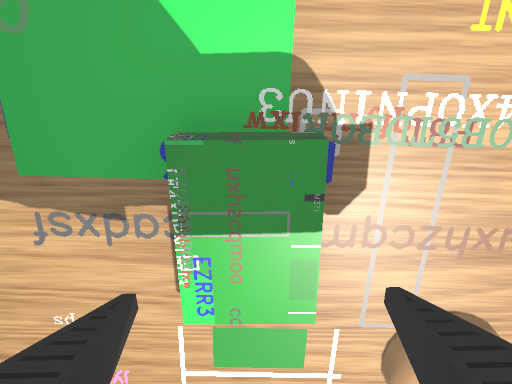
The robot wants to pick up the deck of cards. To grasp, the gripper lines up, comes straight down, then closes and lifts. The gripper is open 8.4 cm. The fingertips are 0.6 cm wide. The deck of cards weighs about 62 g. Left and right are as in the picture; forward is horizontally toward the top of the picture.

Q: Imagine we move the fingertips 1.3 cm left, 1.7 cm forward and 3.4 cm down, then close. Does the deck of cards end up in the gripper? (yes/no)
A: yes

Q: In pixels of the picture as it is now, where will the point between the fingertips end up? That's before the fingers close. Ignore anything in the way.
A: (229, 211)

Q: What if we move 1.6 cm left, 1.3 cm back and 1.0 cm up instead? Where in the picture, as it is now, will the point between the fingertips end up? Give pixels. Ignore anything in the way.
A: (212, 352)

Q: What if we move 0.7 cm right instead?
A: (281, 298)

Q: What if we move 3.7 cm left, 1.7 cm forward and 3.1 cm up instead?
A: (103, 325)

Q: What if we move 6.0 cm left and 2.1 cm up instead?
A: (47, 347)

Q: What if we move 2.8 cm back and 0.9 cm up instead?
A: (260, 383)

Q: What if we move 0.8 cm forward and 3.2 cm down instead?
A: (259, 233)
